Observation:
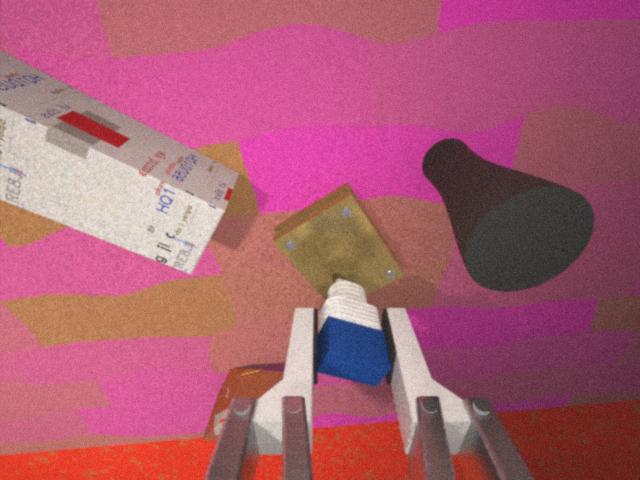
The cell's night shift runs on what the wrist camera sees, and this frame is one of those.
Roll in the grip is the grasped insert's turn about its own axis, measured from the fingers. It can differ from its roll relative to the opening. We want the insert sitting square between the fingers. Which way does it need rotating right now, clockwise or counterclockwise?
It needs rotating counterclockwise, by 20.9°.
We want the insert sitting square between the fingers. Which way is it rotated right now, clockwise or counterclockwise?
Right now it's rotated clockwise, by 20.9°.
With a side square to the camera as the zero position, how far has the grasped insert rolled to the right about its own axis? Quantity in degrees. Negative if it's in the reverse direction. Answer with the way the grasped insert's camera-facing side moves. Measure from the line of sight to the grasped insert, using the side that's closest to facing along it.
27.4
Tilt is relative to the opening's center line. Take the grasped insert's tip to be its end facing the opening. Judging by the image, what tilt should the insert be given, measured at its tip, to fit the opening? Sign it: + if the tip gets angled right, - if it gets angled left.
-2.8°
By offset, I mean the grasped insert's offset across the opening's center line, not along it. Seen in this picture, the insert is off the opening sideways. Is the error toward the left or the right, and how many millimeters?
Toward the right, 2 mm
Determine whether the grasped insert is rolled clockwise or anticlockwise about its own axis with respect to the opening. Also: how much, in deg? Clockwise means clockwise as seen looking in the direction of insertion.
36.0 degrees anticlockwise
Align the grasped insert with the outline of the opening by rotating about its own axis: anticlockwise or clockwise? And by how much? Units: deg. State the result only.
36.0 degrees clockwise
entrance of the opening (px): [340, 282]
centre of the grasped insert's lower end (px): [345, 283]
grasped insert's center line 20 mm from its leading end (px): [348, 313]
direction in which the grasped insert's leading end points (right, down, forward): [0.00, -0.54, 0.84]
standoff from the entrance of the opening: 1 mm
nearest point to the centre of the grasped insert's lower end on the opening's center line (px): [340, 283]
